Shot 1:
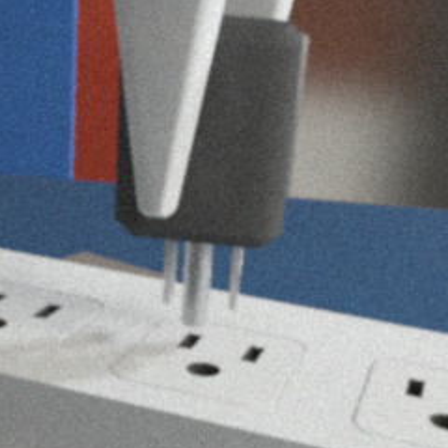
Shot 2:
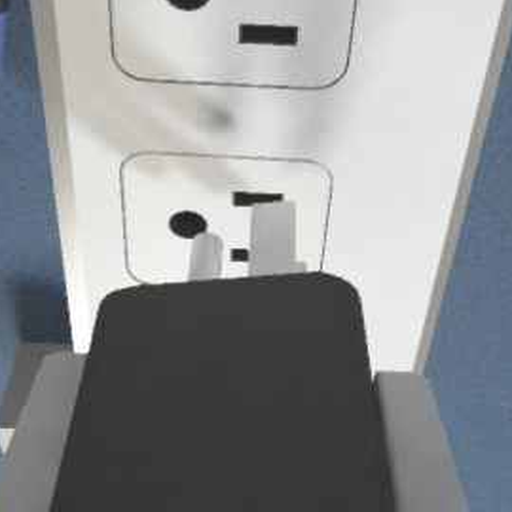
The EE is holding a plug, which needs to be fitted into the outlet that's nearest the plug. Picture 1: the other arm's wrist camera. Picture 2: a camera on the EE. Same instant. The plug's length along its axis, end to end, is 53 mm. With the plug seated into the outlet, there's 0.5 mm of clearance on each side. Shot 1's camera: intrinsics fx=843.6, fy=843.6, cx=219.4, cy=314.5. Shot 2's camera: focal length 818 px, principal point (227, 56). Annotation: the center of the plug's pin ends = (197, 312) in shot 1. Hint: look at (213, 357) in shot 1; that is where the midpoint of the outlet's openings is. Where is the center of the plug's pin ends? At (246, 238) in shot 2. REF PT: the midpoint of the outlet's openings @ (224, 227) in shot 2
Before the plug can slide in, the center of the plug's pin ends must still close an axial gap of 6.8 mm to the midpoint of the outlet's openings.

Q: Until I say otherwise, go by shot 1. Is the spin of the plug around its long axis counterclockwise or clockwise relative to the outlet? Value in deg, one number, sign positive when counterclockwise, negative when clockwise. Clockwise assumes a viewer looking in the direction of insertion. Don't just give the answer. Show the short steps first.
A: Across its tip, its midline runs from (160, 308) to (234, 316)
Matched to the outlet, that would run from (162, 305) to (233, 319)
So it's rolled about 12° counterclockwise
Final answer: 12

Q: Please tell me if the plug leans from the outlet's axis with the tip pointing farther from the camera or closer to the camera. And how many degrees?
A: 1° farther

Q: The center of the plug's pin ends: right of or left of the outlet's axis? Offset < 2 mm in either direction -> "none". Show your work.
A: Tip at (197, 312), outlet at (213, 357)
Gap along the axis ≈ 6.8 mm
Pushed straight in, it lands at (194, 345)
Its miss has a component of 19.6 px left
Scale that way ≈ 5.28 px/mm
Offset = 19.6 / 5.28 = 3.7 mm
Final answer: Left

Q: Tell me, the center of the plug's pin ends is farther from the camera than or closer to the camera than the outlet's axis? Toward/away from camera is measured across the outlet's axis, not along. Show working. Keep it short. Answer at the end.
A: Shot 1: tip at (197, 312), outlet at (213, 357)
Shot 2: tip at (246, 238), outlet at (224, 227)
Let g be the gap along the axis, d the offset away from shot 1's camera, and s the offset to the right in shot 1
s ≈ -3.7 mm
In shot 1 it looks 8.1 mm out along the axis: 0.91 g + 0.41 d + 0.01 s = 8.1
In shot 2 it looks 3.4 mm across the axis (right is positive): 0.95 d + 0.31 s = 3.4
Solving: g = 6.8 mm, d = 4.8 mm
Final answer: Farther
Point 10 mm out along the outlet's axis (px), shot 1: (217, 307)
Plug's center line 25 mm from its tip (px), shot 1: (207, 182)
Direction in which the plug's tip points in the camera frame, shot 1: [-0.08, 0.92, 0.37]
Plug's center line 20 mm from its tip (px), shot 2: (239, 351)
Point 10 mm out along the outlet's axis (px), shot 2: (220, 275)
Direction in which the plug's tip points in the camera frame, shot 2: [0.06, -0.55, 0.83]
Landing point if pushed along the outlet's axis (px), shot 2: (247, 206)
